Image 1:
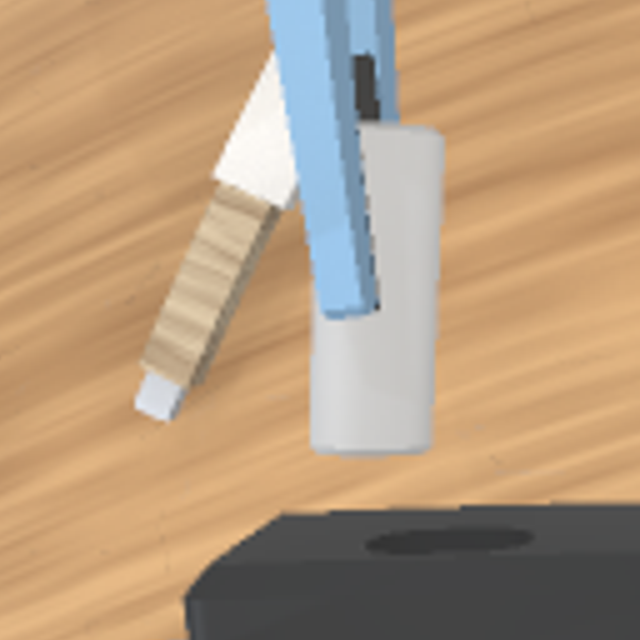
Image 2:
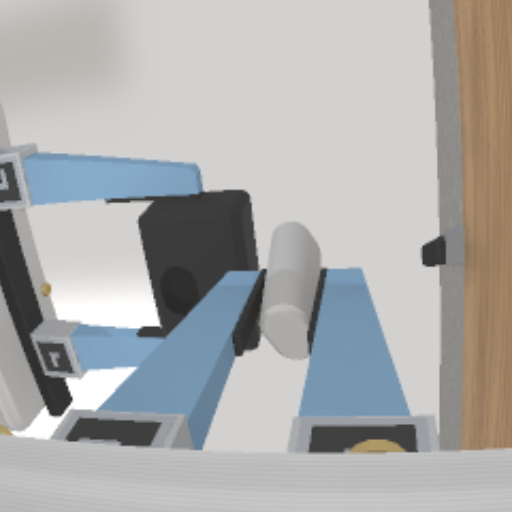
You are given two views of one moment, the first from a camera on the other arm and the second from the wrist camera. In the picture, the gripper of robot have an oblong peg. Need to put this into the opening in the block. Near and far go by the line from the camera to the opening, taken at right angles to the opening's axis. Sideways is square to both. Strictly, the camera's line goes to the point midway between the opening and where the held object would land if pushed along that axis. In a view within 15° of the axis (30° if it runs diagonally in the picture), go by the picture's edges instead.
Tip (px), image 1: [370, 452]
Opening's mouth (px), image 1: [449, 540]
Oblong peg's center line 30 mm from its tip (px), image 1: [380, 176]
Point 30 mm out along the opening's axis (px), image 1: [431, 178]
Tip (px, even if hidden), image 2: [296, 244]
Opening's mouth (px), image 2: [179, 291]
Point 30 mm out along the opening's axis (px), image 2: [144, 357]
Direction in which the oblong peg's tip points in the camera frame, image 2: [-0.04, -0.56, 0.83]
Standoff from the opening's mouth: 3.5 mm
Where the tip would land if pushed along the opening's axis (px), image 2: [297, 238]
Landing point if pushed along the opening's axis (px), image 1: [372, 484]
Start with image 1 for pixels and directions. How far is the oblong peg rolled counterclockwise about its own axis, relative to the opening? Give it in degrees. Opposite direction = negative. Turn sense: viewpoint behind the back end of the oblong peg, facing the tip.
28
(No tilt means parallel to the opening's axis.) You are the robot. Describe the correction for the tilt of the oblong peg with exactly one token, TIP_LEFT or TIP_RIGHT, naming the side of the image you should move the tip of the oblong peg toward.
TIP_RIGHT
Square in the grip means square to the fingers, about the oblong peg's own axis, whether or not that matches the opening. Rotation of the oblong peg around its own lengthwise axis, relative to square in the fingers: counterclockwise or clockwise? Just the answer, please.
Counterclockwise
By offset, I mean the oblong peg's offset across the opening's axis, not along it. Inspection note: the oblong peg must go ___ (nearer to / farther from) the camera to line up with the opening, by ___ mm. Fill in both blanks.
Nearer to, 34.3 mm
